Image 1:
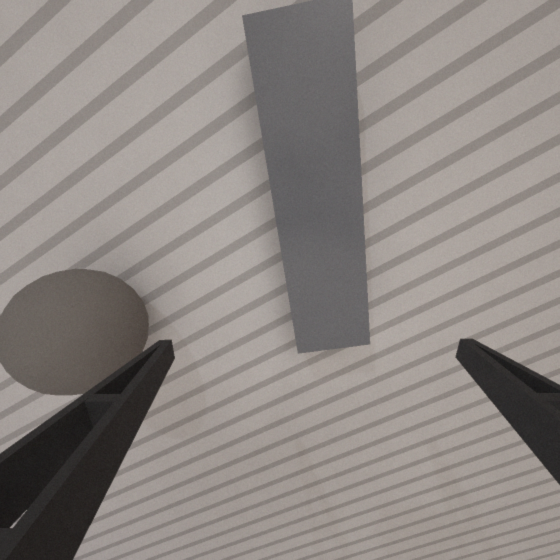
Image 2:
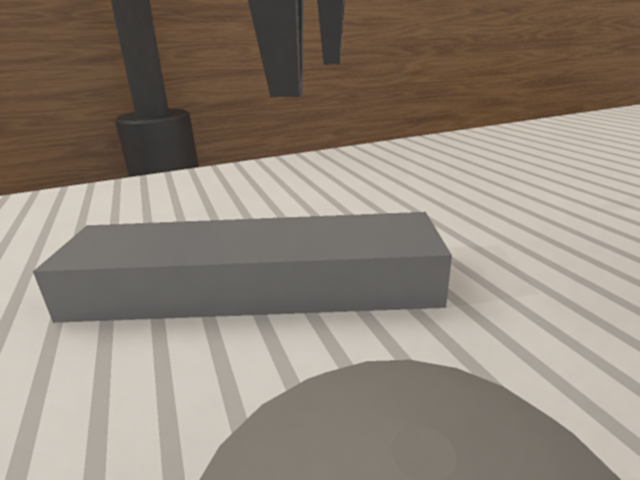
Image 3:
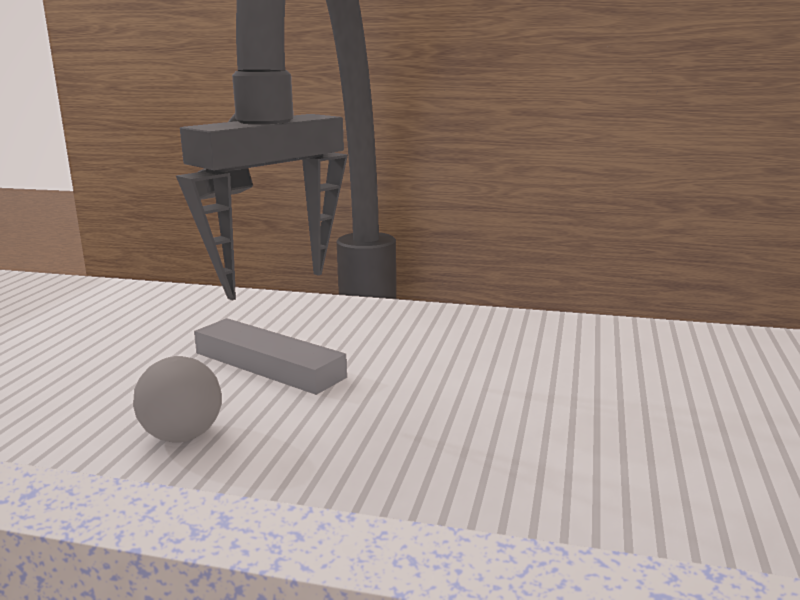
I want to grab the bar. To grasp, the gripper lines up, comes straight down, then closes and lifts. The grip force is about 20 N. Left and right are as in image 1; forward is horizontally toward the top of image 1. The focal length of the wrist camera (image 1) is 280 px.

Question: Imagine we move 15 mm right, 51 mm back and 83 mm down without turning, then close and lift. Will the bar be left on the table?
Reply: Yes.
